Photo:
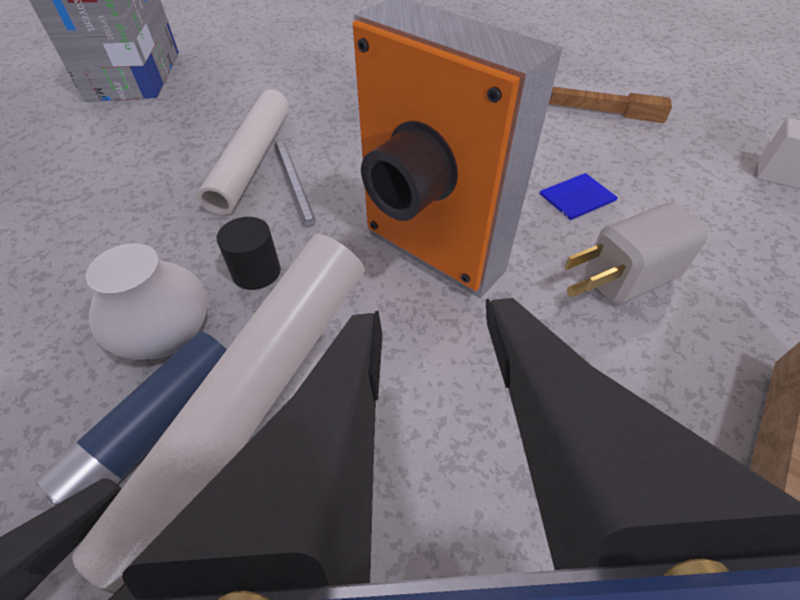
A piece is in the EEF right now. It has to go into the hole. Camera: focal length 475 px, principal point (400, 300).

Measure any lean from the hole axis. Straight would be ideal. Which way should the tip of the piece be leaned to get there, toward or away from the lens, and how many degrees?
Away from the lens, 8.0°
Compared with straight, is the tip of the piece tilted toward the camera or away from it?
The tip is tilted 8.0° toward the camera.
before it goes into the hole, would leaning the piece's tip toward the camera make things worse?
yes
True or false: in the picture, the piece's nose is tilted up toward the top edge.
True
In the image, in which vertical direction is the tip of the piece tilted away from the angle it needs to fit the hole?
Up
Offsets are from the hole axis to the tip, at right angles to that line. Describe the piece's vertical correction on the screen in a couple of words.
Move it up
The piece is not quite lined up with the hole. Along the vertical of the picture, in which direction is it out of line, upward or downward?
Downward
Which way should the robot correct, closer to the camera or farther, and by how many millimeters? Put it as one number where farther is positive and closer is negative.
+11.0 mm
